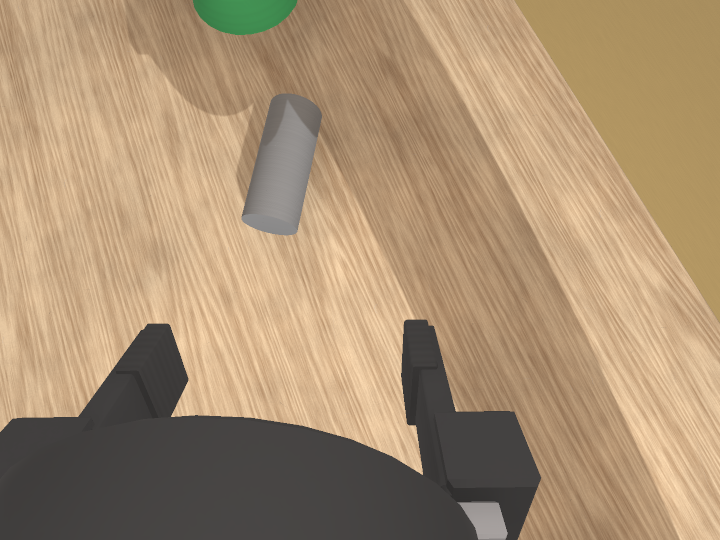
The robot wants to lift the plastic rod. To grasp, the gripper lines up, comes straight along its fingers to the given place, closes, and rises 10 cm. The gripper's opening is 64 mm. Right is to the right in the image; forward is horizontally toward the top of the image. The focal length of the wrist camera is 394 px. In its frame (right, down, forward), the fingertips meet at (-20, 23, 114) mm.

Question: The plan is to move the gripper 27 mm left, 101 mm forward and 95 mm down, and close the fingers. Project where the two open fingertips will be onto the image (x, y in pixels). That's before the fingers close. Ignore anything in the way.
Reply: (227, 181) and (336, 179)

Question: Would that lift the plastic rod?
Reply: Yes
